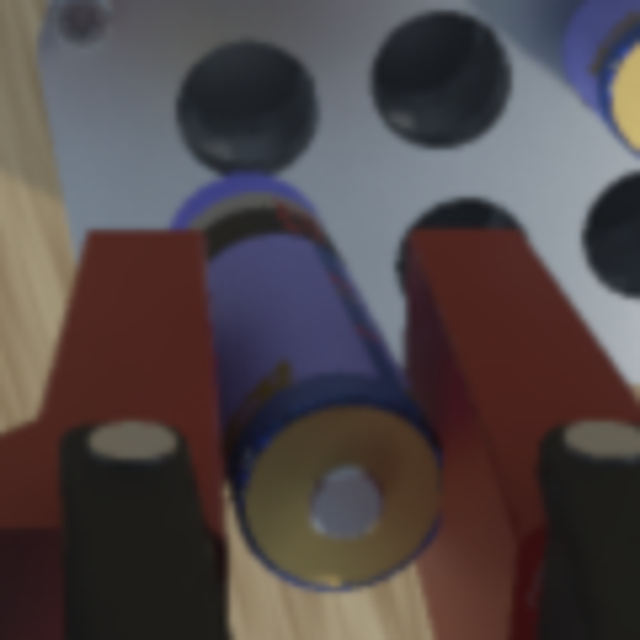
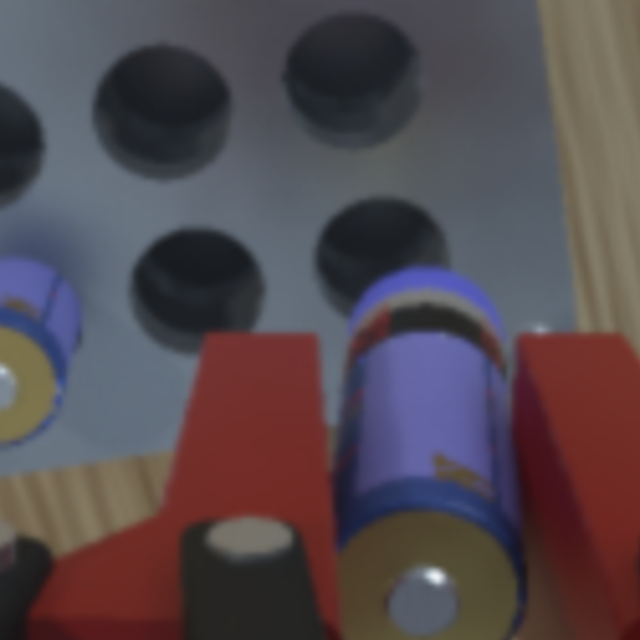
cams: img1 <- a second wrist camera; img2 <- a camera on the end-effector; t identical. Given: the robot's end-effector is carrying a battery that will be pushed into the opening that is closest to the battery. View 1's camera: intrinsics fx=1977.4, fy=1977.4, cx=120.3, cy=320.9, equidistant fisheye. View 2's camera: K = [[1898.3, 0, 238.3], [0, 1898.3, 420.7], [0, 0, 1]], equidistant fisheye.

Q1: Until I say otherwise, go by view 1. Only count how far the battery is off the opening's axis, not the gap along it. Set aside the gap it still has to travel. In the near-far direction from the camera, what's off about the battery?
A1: It's too far from the camera.
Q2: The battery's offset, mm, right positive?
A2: -2.5 mm
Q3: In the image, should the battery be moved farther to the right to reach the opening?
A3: Yes
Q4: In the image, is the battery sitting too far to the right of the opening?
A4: No
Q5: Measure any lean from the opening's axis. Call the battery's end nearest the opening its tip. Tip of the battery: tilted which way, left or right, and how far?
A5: 5° to the left
